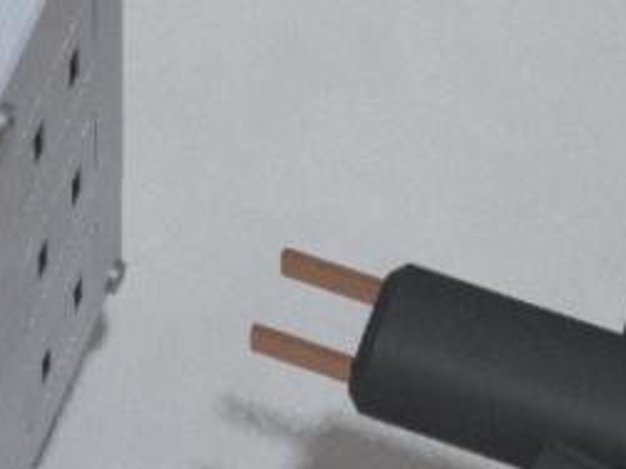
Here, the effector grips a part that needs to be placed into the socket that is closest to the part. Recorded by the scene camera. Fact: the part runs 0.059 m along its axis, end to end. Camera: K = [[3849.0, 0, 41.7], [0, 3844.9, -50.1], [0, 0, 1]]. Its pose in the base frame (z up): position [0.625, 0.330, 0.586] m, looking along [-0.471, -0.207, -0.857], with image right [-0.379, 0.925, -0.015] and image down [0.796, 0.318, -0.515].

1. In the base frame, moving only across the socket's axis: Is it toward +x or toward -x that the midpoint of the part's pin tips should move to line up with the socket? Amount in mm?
0.0 mm

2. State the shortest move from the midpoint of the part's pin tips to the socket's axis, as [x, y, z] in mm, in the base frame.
[0.0, 0.0, 0.2]

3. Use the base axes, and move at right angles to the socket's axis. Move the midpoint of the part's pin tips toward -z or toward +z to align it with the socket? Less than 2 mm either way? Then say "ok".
ok

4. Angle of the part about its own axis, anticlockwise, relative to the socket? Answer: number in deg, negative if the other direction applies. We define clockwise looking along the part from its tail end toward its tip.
0

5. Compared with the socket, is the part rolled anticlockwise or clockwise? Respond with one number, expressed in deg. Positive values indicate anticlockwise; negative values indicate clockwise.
0

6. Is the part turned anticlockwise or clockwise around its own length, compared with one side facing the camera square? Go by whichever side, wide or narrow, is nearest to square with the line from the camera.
Clockwise

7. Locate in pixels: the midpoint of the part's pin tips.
(266, 298)

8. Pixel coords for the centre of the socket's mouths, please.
(59, 223)

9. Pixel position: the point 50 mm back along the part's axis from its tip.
(605, 413)

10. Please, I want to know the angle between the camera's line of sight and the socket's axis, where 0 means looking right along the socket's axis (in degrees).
80°

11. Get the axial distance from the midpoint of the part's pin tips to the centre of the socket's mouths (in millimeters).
31.6 mm

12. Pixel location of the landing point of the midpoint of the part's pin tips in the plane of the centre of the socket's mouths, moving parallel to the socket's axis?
(59, 223)
